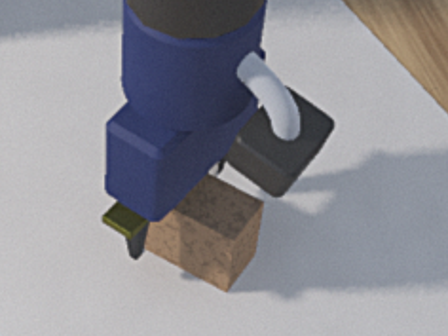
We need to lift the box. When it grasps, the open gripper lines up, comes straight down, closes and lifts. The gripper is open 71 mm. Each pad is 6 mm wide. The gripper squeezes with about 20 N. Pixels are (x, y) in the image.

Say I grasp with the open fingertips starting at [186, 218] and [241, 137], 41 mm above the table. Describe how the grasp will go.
A finger hits the box on the way in.
